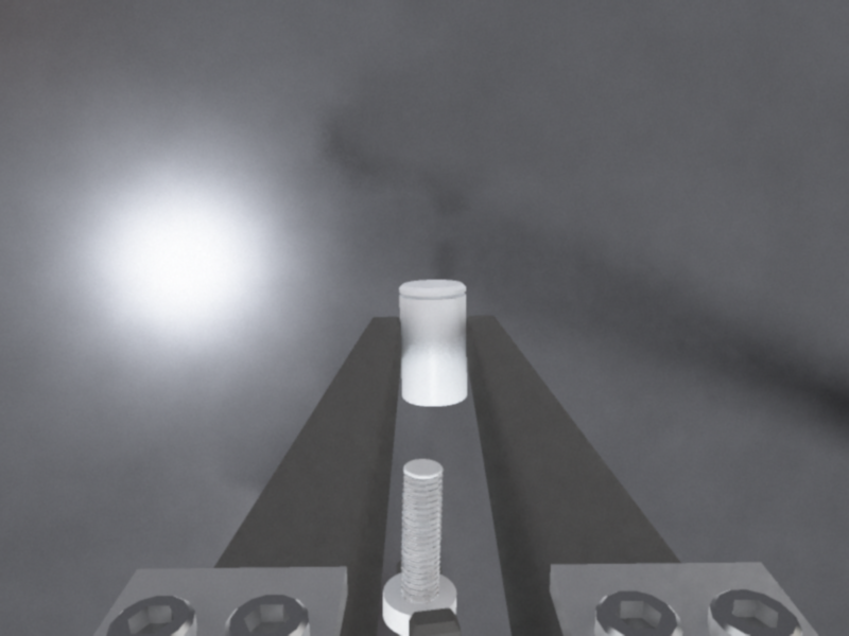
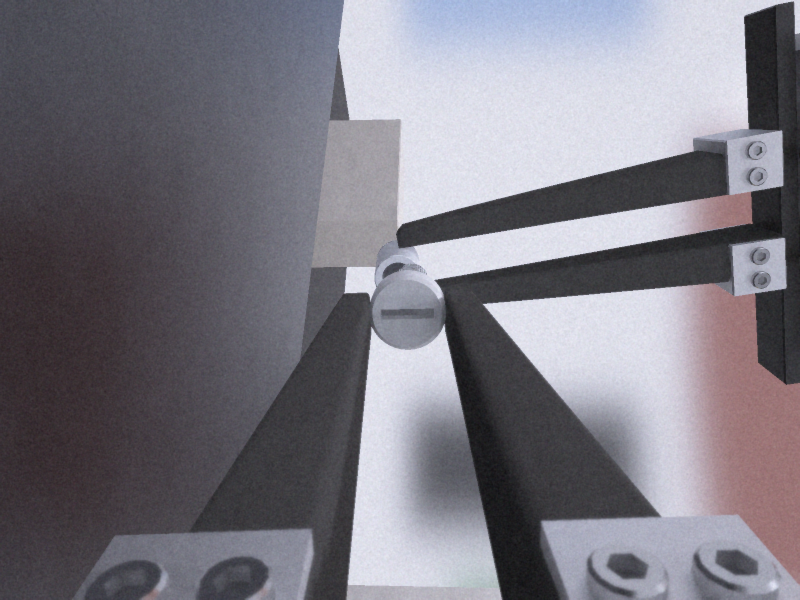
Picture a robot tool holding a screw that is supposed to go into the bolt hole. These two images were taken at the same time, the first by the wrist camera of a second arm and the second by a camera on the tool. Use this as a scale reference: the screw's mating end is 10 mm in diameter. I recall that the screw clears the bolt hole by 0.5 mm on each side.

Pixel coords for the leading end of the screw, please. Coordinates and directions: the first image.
(423, 467)

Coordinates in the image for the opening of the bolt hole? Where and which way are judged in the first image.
(434, 396)

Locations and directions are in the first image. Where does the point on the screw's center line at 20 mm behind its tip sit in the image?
(421, 539)

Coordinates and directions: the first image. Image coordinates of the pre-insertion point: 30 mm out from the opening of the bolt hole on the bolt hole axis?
(436, 507)

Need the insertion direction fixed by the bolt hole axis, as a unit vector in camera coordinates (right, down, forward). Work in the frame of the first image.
[-0.02, -0.98, -0.19]

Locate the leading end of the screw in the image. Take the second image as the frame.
(412, 278)

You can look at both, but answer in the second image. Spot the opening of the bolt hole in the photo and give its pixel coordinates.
(398, 278)

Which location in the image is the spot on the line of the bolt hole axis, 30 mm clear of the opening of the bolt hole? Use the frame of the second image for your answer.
(398, 303)

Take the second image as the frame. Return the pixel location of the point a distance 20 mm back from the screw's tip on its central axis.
(410, 293)

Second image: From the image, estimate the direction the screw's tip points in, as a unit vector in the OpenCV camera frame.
[0.05, -0.24, 0.97]

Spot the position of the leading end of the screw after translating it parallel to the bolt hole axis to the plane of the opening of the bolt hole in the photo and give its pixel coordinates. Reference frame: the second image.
(410, 266)

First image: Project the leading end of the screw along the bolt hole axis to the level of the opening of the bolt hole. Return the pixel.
(421, 402)

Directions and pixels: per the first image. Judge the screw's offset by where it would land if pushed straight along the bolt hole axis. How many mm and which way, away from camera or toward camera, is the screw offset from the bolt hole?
4.9 mm toward the camera.

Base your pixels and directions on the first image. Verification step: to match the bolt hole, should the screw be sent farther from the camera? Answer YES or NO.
YES

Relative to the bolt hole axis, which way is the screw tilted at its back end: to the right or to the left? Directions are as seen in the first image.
left

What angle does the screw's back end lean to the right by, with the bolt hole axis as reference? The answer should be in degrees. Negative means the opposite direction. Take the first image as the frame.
-3

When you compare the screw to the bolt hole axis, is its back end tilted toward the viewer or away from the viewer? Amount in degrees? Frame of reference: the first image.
away, 3°

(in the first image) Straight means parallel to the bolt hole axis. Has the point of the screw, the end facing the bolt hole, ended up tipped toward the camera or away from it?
Toward the camera

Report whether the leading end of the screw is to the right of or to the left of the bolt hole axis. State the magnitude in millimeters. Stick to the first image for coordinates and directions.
left, 3.2 mm

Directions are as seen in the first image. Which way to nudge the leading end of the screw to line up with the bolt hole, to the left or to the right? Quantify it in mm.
right, 3.2 mm
